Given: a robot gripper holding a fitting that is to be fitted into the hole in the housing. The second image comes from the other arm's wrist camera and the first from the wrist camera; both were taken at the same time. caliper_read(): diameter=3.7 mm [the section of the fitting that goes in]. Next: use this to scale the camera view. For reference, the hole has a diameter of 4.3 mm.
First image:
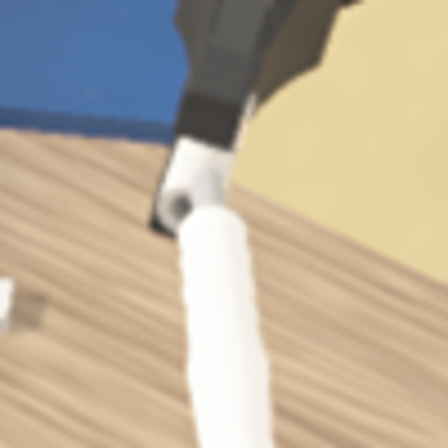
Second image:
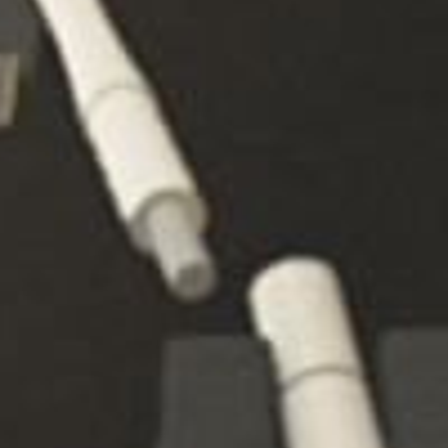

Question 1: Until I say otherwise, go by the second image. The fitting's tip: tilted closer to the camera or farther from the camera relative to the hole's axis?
Closer
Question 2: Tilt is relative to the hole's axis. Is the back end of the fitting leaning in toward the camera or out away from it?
away
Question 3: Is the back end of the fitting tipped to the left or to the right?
left
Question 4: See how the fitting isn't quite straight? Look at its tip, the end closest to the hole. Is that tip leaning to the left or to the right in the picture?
Right
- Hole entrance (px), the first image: (187, 211)
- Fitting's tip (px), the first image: (206, 180)
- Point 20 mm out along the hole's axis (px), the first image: (148, 326)
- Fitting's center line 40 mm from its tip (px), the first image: (235, 431)
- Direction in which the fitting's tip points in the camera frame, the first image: [-0.05, -0.62, 0.78]
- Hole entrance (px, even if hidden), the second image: (294, 290)
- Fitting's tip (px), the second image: (193, 279)
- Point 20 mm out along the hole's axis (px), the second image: (252, 131)
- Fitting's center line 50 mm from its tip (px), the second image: (87, 41)
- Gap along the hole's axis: 3.8 mm
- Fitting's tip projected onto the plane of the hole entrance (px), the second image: (200, 313)
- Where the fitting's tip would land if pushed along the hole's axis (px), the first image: (213, 160)
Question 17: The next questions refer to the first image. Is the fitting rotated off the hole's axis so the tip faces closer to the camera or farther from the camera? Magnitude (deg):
Farther, 7°
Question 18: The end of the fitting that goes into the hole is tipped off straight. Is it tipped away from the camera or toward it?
away
